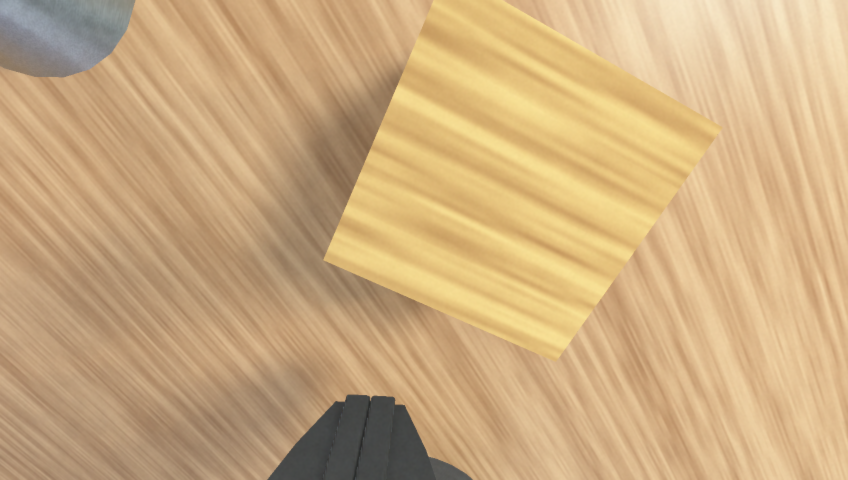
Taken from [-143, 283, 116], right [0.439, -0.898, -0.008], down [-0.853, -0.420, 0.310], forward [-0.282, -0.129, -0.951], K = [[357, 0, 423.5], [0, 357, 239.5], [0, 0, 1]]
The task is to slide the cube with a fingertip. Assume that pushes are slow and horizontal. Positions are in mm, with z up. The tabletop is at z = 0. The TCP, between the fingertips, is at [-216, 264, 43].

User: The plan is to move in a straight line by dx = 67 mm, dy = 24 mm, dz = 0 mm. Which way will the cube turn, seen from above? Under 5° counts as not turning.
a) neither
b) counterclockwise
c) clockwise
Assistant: c
